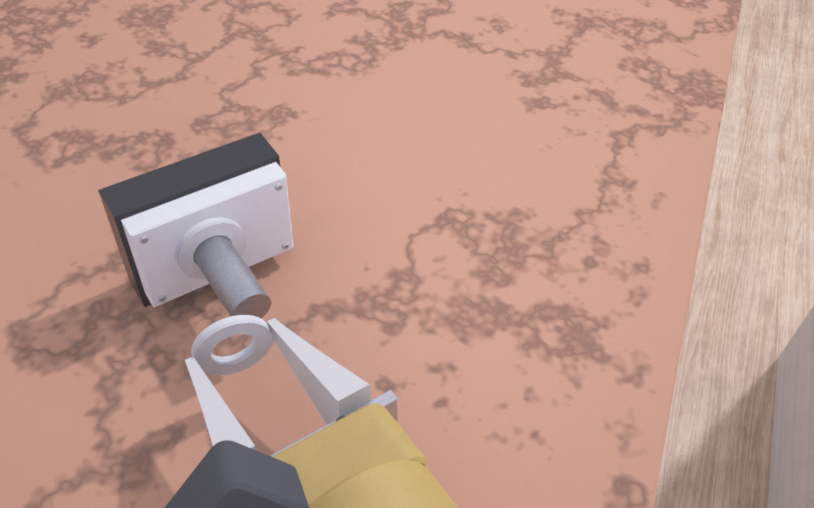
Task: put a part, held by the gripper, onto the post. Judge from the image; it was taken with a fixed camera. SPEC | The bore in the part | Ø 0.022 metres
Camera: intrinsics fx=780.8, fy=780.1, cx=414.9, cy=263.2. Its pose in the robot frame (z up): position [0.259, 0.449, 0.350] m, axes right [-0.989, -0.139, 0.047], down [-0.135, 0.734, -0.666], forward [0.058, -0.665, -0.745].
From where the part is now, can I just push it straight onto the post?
Not yet. Swing the part's tail end 9° right, pivoting on its leading end. Shift the part 17 mm right and 4 mm away from the camera. Then push it straight on.

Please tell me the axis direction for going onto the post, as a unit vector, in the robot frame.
[0.67, -0.74, 0.00]

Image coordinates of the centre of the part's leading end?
(230, 341)

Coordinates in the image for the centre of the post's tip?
(252, 309)

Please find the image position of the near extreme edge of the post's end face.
(245, 298)

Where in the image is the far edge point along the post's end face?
(258, 320)

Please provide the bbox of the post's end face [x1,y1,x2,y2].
[232, 294, 271, 325]

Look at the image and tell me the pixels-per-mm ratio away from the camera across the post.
1.2

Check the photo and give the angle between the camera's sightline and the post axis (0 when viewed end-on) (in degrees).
53°

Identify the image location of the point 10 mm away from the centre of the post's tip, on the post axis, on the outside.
(261, 323)

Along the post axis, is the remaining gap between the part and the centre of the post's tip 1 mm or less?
no

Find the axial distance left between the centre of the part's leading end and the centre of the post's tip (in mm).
12 mm

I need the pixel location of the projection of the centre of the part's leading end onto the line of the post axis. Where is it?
(263, 326)

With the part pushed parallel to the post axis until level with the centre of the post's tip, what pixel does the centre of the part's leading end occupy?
(219, 324)
